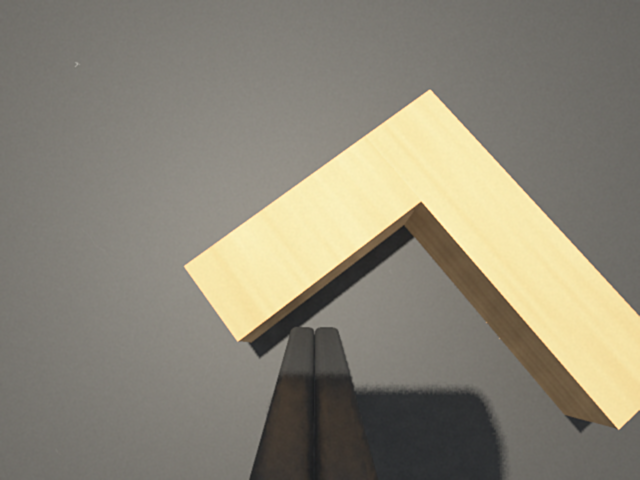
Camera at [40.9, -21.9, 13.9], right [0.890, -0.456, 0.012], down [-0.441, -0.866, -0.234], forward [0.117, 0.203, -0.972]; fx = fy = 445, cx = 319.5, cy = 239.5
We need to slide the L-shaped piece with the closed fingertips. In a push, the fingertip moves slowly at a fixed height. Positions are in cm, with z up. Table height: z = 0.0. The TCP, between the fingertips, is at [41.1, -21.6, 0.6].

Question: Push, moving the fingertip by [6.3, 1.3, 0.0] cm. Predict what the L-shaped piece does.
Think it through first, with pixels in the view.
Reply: The push goes from [314, 335] to [475, 205].
In the view, it goes mostly right.
The center of mass is at [424, 249]. Projected to the push's height, it's at [419, 253].
The push's line passes through the center of mass.
Pushing right, through the center of mass, slides it with almost no turn.
Answer: It slides along with almost no turn.
